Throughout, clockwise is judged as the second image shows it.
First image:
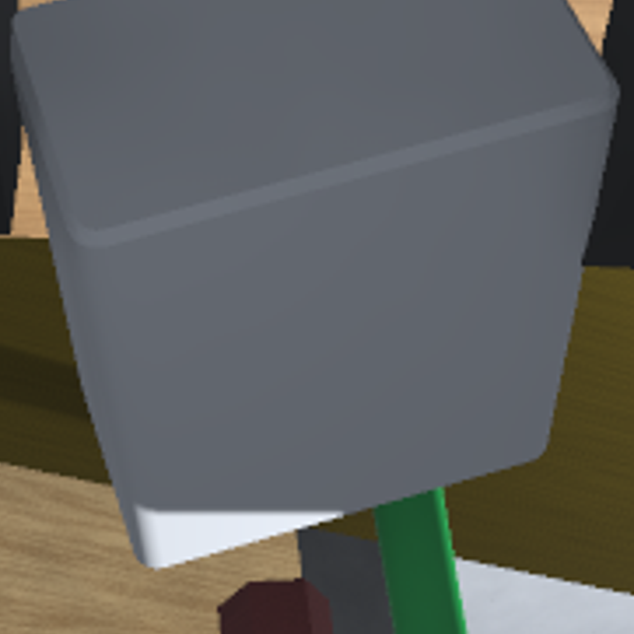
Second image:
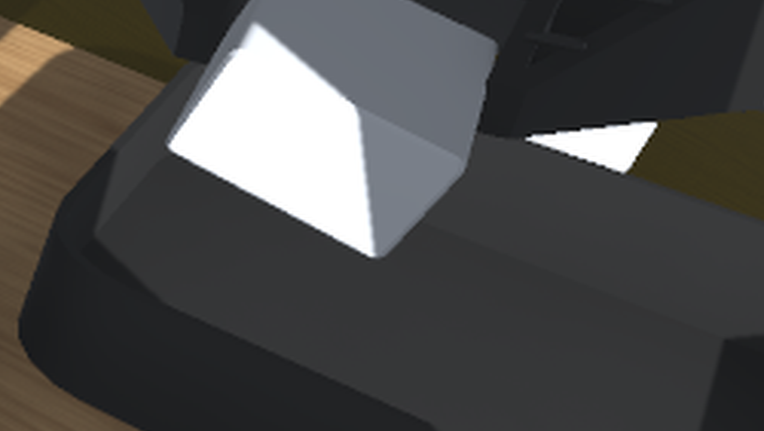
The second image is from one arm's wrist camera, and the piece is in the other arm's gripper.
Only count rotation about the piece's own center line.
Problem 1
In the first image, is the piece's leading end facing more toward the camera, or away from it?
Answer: Away

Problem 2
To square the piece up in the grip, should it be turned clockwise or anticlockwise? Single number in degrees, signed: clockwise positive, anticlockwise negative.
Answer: -18.7
